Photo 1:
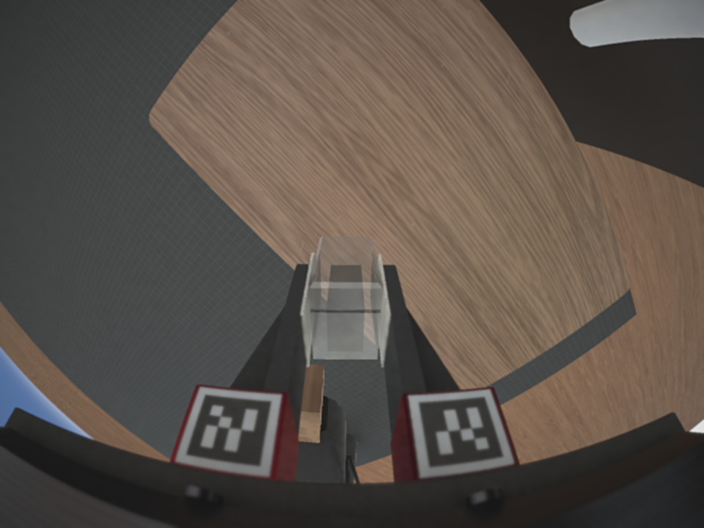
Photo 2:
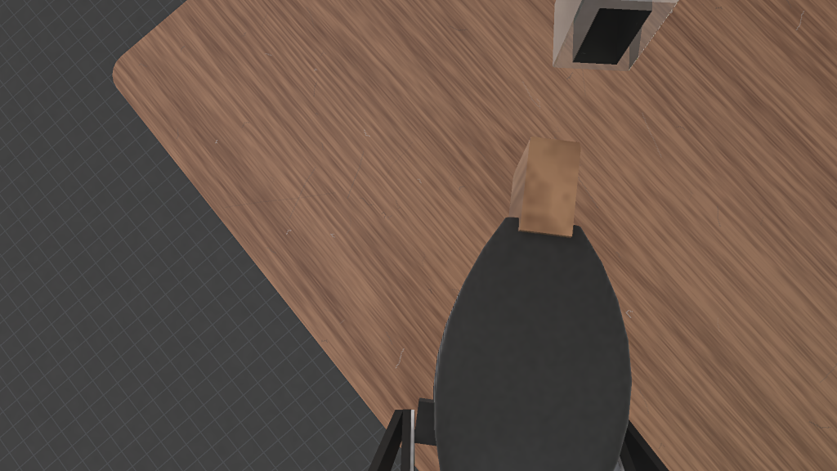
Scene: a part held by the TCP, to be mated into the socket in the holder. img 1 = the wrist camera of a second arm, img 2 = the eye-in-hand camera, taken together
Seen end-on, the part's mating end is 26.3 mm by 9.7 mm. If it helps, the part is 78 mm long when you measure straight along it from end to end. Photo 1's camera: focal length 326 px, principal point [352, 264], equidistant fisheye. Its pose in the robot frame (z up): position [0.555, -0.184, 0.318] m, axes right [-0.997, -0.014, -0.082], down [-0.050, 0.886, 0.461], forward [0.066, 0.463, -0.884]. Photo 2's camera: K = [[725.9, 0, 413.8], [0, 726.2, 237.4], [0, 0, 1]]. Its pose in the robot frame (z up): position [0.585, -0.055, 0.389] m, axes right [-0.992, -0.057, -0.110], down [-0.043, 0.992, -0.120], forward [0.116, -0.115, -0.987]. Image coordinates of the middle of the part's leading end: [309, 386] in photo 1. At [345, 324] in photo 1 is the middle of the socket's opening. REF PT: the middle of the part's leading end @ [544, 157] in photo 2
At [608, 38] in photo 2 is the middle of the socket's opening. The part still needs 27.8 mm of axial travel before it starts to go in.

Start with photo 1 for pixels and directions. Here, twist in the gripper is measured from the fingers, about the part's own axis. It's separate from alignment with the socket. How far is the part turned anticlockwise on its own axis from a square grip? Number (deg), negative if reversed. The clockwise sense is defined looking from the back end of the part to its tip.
0
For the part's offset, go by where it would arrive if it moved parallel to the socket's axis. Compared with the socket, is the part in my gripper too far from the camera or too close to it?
It's too close to the camera.
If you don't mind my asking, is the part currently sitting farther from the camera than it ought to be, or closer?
closer
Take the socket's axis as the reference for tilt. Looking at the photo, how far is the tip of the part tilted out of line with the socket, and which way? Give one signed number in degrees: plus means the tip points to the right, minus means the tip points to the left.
4°
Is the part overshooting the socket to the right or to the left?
left
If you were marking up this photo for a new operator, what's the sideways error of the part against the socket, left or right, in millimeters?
Left, 13.3 mm
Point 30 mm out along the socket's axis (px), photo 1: [345, 387]
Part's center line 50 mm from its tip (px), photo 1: [309, 455]
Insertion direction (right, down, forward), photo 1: [0.02, -0.91, -0.42]
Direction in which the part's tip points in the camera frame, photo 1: [0.09, -0.90, -0.42]
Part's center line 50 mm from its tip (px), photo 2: [518, 401]
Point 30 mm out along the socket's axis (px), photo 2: [606, 173]
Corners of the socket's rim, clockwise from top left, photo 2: [599, 8], [652, 10], [616, 64], [572, 62]
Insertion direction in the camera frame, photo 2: [0.06, -0.99, 0.16]
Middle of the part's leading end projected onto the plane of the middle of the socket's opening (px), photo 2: [549, 31]
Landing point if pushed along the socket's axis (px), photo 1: [304, 327]
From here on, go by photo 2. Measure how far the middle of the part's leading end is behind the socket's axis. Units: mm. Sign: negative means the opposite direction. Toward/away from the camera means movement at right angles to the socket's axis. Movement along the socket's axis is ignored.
-4.5
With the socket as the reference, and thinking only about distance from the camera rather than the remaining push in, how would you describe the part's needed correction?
Further from the camera
